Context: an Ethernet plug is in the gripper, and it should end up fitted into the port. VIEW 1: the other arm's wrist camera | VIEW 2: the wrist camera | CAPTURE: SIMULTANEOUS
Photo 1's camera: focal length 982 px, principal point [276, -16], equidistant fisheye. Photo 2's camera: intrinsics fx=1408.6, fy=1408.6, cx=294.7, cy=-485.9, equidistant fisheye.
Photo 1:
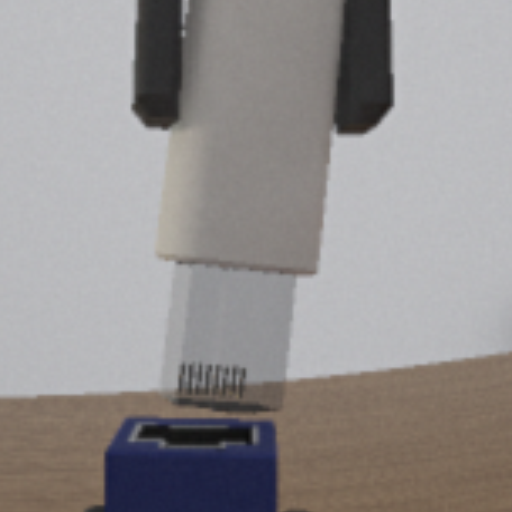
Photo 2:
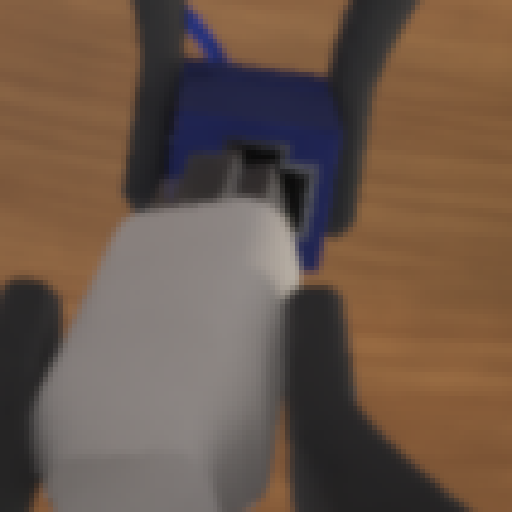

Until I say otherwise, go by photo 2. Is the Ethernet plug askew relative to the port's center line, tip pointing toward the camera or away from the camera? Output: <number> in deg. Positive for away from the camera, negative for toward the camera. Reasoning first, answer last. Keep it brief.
If it were straight, the Ethernet plug would be seen about 20° from end-on
It's seen about 24° from end-on
Its tail end leans 24 - 20 = 4° away from the camera, so its tip points toward the camera
=> -4
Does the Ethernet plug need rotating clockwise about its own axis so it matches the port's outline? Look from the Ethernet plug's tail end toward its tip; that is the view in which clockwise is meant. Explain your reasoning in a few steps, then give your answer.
Across its tip, its midline runs from [170, 206] to [280, 190]
Matched to the port, that would run from [169, 188] to [281, 207]
So it's rolled about 20° counterclockwise
=> Yes
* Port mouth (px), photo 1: [195, 434]
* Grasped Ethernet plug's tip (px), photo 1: [219, 404]
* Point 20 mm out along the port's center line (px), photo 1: [195, 253]
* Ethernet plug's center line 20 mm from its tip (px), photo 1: [240, 222]
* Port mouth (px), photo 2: [248, 195]
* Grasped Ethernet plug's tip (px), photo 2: [225, 198]
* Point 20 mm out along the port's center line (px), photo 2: [252, 267]
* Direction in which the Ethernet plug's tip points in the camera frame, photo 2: [0.07, 0.08, 0.99]
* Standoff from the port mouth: 3.5 mm
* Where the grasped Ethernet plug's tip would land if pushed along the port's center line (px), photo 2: [225, 187]
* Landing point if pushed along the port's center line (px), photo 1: [219, 436]
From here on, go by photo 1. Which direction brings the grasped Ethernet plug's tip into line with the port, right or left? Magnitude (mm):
Left, 2.6 mm
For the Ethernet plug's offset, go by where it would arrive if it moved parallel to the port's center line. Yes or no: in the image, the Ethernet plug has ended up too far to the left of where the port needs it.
No
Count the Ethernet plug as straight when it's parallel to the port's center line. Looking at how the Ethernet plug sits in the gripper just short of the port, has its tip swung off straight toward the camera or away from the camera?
Its tip has swung 4° toward the camera.
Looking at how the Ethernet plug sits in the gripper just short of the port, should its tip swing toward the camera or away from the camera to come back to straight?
Its tip should swing 4° away from the camera.
